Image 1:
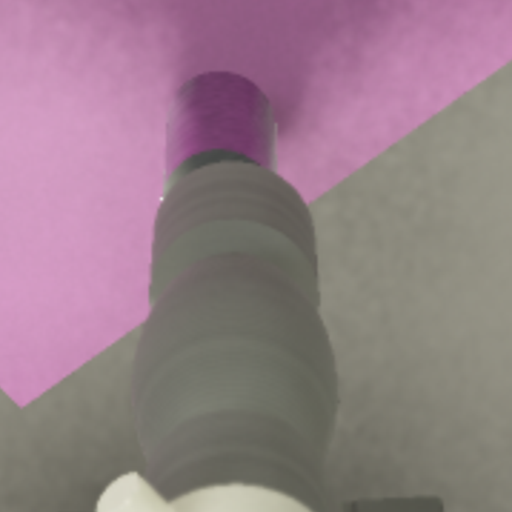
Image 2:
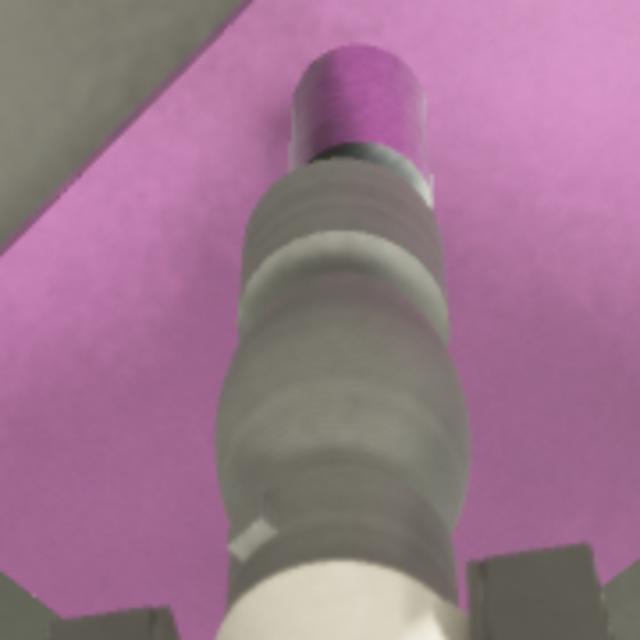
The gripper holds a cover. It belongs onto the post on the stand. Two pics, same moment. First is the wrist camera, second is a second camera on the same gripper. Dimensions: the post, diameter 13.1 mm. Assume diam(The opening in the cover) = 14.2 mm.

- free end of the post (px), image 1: (220,206)
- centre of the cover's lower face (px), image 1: (234,239)
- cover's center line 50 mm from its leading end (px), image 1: (235,503)
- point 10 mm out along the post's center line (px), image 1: (220,248)
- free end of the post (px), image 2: (360,212)
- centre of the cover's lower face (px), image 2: (343,254)
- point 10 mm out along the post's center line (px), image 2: (361,264)
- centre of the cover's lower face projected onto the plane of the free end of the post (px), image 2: (344,214)
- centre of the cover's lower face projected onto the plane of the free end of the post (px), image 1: (234,206)
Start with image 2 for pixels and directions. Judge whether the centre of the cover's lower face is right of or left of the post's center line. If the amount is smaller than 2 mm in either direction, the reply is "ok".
ok
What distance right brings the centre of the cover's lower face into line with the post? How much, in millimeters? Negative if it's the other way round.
+1.5
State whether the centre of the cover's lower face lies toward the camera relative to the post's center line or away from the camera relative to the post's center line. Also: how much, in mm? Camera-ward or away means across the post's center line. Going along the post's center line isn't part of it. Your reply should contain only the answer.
away, 0.2 mm
